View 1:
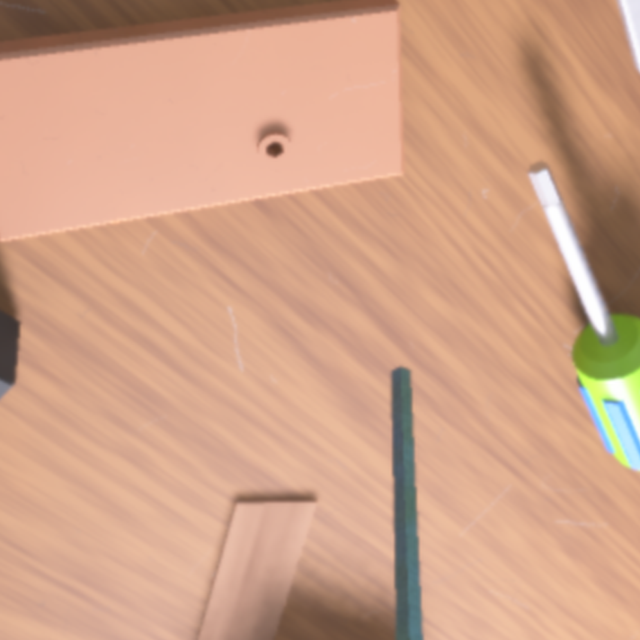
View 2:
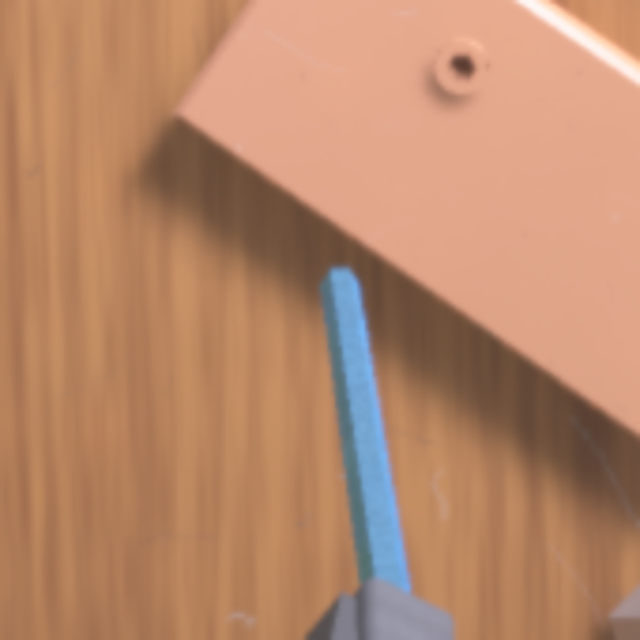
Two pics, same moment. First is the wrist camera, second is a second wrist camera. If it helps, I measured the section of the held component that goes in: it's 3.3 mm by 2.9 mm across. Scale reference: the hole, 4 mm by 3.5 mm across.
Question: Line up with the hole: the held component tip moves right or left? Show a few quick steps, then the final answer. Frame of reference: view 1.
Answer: Leading end at (400, 373), hole at (274, 149)
Gap along the axis ≈ 73.3 mm
Pushed straight in, it lands at (305, 131)
Its miss has a component of 35.4 px right
Scale that way ≈ 5.04 px/mm
Offset = 35.4 / 5.04 = 7.0 mm
Answer: Left
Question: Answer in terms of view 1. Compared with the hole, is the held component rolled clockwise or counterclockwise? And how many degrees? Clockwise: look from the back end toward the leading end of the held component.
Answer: Can't tell exactly from this view: somewhere between 8° clockwise and 27° counterclockwise. I'd look again from closer, or from another side.
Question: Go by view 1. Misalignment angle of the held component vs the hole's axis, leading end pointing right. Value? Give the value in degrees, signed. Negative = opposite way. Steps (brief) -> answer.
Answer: Leading end at (400, 373)
30 mm back along its center line: (406, 554)
If it were straight, that would be at (468, 545)
The difference has a component of 60.7 px left
At about 8.77 px/mm, that's 60.7 / 8.77 = 6.9 mm
Its back end leans asin(6.9 / 30) = 13° that way, so its leading end points right
Answer: +13
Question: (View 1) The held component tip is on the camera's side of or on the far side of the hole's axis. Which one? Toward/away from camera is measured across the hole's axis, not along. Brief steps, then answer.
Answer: View 1: leading end at (400, 373), hole at (274, 149)
View 2: leading end at (338, 284), hole at (461, 67)
Let g be the gap along the axis, d the offset away from view 1's camera, and s the offset to the right in view 1
s ≈ 7.0 mm
In view 1 it looks 35.6 mm out along the axis: 0.51 g + 0.86 d - 0.03 s = 35.6
In view 2 it looks 19.7 mm out along the axis: 0.27 g - 0.95 d - 0.19 s = 19.7
Solving: g = 72.7 mm, d = -1.5 mm
Answer: Camera's side
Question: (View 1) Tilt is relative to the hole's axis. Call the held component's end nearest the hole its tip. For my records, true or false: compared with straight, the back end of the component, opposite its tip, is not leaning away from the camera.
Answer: True
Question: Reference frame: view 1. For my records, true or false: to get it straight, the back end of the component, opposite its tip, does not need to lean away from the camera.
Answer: False
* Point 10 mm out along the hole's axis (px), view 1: (282, 174)
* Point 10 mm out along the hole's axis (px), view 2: (457, 90)
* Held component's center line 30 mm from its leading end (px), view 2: (372, 509)
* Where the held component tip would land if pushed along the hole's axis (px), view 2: (406, 58)
